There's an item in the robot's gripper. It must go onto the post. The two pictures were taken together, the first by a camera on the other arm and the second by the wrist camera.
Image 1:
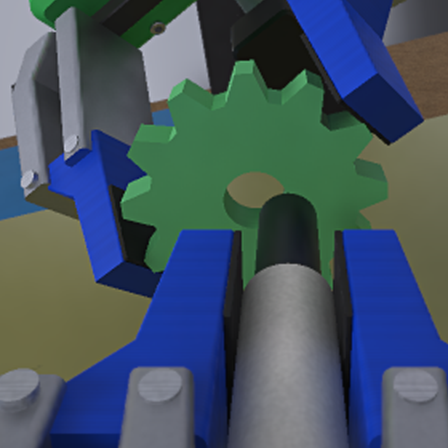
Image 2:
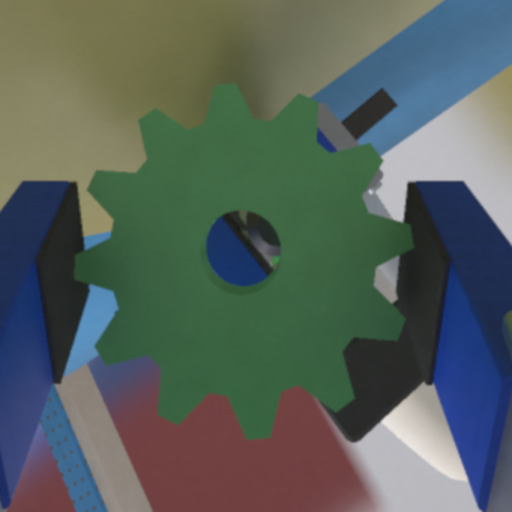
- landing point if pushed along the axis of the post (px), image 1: (253, 221)
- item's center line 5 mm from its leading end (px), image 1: (255, 189)
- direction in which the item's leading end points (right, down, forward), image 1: [0.03, 0.33, -0.94]
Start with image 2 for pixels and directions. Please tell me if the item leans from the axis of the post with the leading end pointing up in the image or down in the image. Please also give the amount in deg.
0°
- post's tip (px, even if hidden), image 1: (287, 213)
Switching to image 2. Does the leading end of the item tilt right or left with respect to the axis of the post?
right
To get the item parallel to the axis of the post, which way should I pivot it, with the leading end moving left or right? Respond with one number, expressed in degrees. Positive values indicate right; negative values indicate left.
-3
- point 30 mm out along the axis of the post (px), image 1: (287, 146)
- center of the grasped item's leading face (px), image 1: (255, 200)
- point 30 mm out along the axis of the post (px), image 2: (288, 240)
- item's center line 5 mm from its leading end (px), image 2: (242, 249)
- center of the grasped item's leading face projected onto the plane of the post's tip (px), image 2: (243, 242)
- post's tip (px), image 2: (276, 226)
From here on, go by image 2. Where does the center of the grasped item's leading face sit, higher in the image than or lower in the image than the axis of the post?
lower
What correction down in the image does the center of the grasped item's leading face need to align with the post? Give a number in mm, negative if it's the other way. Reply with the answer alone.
-2.9
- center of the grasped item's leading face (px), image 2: (243, 246)
